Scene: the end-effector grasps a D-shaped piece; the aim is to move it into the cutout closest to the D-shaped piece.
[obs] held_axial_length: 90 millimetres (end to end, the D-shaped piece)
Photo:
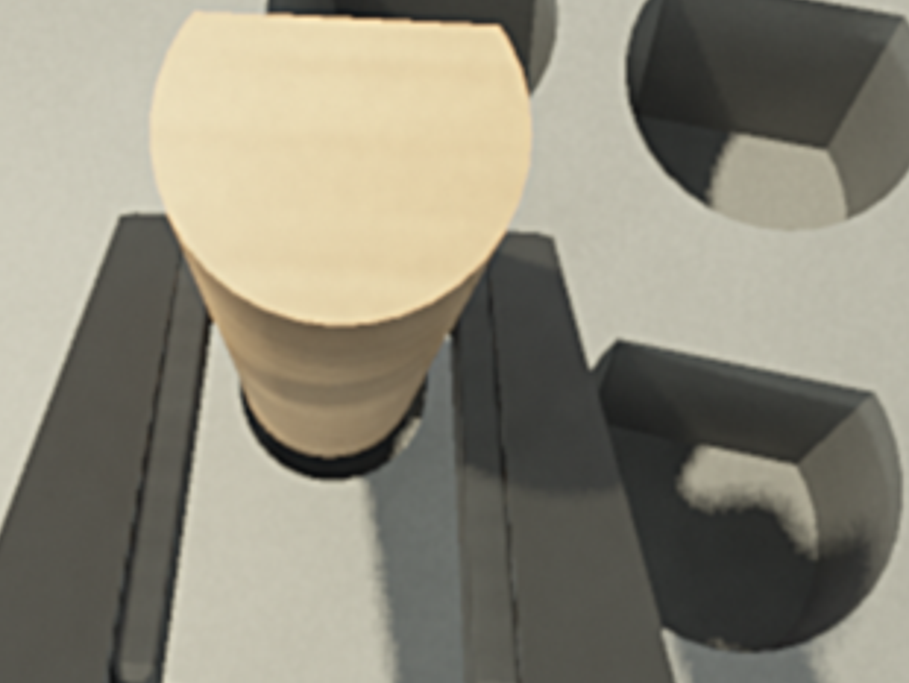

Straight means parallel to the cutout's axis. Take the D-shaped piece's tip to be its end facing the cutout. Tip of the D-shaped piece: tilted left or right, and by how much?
Left by 4°
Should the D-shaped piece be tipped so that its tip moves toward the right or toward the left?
Its tip should move toward the right.
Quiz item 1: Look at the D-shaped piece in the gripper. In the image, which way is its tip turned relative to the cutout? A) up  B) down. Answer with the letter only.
A
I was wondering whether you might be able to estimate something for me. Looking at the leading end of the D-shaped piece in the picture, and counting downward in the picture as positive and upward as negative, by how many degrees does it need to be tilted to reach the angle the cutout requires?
+5°
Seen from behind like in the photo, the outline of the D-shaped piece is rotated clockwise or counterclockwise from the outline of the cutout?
counterclockwise
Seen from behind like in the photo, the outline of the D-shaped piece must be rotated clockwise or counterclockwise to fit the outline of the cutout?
clockwise
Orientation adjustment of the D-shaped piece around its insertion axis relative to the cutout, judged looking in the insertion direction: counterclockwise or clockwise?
clockwise
